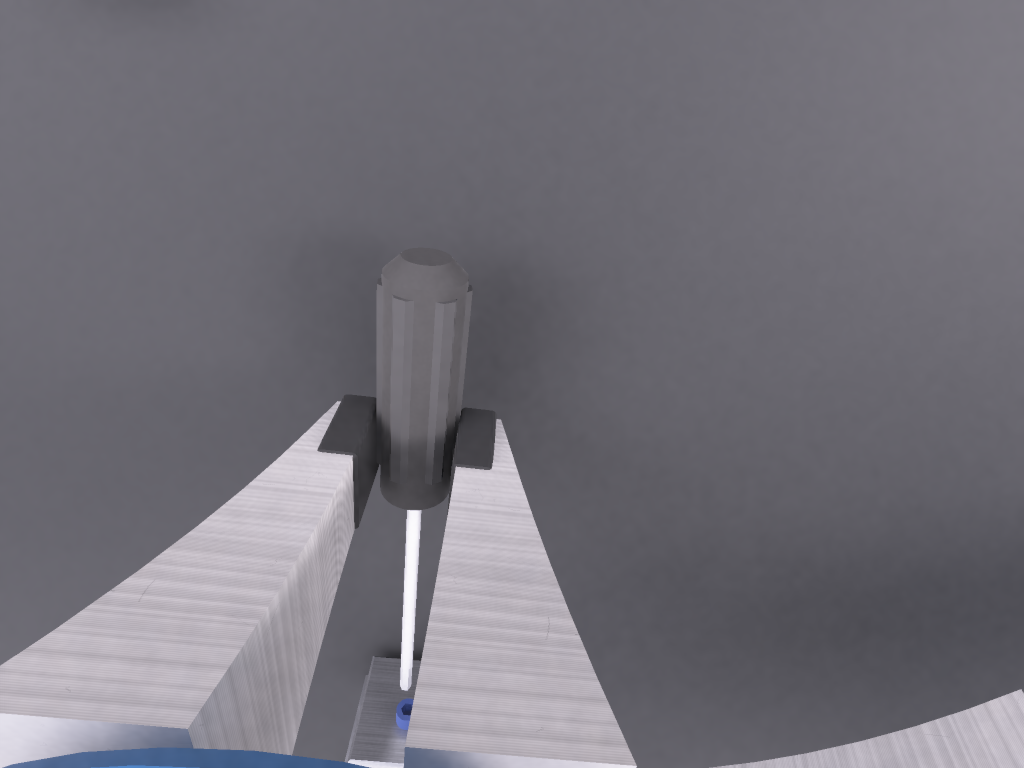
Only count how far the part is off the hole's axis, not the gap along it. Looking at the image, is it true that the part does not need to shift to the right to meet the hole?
No

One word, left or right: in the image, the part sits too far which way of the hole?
left

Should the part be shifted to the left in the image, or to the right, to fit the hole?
It should be shifted to the right.

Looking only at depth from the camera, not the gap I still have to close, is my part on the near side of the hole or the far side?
It's on the far side.

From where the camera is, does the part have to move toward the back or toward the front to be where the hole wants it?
front

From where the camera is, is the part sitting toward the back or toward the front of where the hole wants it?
back
